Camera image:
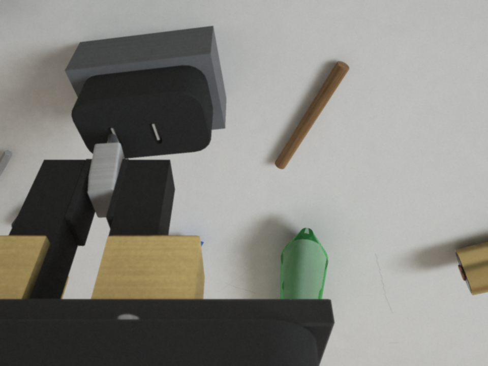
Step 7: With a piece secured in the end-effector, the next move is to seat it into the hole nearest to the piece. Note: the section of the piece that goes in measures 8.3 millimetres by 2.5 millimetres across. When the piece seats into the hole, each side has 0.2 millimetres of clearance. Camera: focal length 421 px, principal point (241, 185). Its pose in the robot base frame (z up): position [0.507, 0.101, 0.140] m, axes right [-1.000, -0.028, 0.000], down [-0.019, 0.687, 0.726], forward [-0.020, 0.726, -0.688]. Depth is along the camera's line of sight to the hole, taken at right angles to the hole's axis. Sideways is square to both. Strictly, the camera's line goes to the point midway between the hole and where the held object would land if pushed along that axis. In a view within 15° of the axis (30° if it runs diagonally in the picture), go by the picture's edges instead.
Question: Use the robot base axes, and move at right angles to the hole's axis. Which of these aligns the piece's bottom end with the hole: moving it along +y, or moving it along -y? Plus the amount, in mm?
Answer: -y, 1 mm
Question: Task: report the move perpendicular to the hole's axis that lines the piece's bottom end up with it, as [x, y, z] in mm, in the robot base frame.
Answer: [0.1, -0.8, 0.0]
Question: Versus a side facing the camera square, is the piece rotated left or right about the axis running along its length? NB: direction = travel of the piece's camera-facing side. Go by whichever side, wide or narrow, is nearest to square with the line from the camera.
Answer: Left
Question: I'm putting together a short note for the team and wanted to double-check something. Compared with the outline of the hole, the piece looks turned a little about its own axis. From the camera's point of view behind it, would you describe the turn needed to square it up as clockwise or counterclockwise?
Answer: Counterclockwise
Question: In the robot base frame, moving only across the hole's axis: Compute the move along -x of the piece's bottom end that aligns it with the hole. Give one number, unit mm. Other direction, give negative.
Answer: 0
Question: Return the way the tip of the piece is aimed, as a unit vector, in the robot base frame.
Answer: [0.10, -0.01, -0.99]
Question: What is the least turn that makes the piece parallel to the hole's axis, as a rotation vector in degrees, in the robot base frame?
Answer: [0, 6, 0]
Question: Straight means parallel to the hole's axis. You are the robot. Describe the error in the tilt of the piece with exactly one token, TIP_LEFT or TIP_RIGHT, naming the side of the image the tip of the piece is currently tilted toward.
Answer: TIP_LEFT
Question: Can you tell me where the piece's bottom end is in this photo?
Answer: (114, 142)
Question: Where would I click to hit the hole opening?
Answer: (114, 137)
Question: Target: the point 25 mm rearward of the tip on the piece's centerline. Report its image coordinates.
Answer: (105, 200)
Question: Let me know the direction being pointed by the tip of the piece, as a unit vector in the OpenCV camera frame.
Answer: [-0.10, -0.73, 0.68]
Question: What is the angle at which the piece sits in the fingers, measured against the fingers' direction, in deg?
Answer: 6°
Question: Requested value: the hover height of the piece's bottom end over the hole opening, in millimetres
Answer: 2 mm
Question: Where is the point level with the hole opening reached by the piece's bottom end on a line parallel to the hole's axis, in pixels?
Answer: (115, 139)
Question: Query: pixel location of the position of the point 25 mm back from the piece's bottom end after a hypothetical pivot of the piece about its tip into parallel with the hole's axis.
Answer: (96, 200)
